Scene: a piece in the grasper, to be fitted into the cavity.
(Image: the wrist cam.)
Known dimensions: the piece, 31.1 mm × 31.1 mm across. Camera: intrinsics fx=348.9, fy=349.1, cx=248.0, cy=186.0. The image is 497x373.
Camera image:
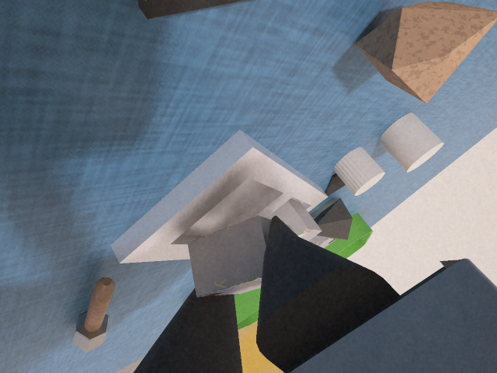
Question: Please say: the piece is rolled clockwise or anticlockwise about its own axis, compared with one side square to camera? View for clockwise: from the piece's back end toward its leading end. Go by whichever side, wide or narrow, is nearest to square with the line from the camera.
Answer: Anticlockwise
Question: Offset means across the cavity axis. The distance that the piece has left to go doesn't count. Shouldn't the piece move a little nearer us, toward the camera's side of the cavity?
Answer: Yes
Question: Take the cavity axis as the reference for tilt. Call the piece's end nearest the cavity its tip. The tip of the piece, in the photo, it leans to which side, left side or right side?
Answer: right
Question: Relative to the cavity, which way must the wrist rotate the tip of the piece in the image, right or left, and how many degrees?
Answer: Left, 19 degrees
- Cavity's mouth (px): (232, 216)
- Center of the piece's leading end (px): (242, 234)
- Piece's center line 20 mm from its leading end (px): (254, 285)
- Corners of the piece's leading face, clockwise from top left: (187, 242), (258, 215), (292, 226), (231, 248)
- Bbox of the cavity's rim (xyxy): [170, 177, 283, 244]
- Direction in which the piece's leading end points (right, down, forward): [-0.23, -0.90, 0.36]
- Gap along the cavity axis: 8 mm
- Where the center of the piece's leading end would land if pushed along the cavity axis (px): (232, 218)
